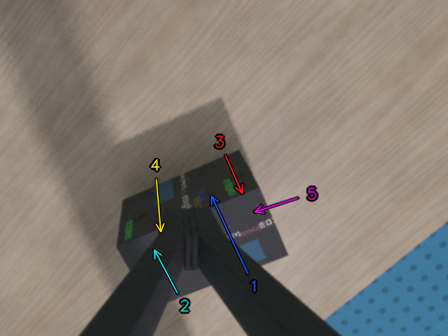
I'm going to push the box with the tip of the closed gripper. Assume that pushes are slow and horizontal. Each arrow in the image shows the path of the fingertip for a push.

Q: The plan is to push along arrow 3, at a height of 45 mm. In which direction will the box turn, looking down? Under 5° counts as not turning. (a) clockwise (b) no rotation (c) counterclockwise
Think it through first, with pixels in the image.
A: The push goes from [225, 155] to [242, 193].
In the image, it goes mostly down.
The center of mass is at [197, 224]. Projected to the push's height, it's at [198, 229].
The push's line passes right of the center of mass.
Pushing down, right of the center of mass, turns it clockwise.
Answer: a
